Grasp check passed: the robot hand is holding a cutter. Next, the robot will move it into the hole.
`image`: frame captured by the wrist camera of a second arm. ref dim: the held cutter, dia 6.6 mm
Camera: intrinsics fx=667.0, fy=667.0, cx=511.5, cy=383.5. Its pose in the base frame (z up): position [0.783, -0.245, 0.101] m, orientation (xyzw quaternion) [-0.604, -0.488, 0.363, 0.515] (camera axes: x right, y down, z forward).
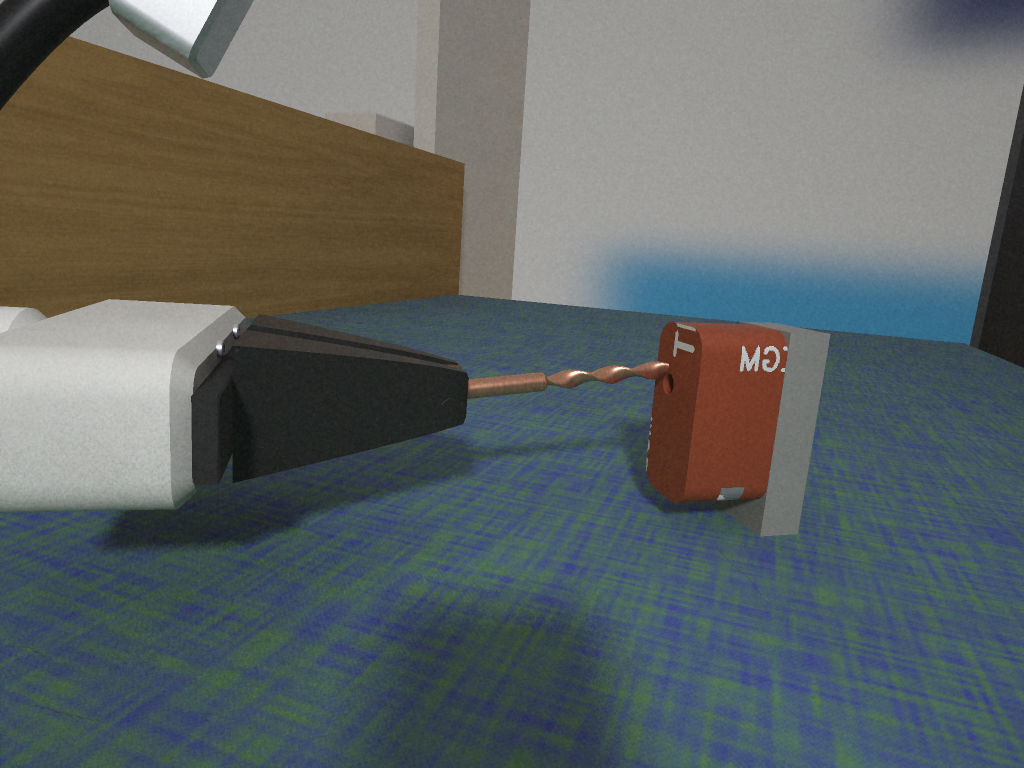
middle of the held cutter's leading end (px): (665, 369)
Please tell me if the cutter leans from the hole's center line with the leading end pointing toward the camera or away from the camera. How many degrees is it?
1° away
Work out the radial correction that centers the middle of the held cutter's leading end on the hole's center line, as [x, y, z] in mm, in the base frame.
[0.1, 0.0, -5.4]
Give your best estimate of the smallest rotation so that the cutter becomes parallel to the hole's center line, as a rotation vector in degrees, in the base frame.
[-5, 0, -2]
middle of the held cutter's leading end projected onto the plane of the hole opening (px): (669, 369)
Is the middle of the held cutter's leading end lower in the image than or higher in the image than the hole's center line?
higher
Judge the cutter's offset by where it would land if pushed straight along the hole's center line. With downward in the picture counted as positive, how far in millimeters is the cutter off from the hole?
-5 mm
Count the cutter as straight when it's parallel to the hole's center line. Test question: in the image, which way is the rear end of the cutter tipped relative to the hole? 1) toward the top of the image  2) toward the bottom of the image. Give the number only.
2
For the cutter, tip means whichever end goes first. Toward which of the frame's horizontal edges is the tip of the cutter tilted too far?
Toward the top edge
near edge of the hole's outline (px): (672, 383)
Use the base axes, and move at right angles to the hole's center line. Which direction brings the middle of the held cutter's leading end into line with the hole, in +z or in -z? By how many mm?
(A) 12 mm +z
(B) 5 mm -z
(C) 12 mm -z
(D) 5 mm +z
B
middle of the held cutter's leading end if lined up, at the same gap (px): (663, 383)
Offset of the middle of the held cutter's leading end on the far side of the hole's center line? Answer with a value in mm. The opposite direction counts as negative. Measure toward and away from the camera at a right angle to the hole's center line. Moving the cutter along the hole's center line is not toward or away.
-1
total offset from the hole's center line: 5 mm
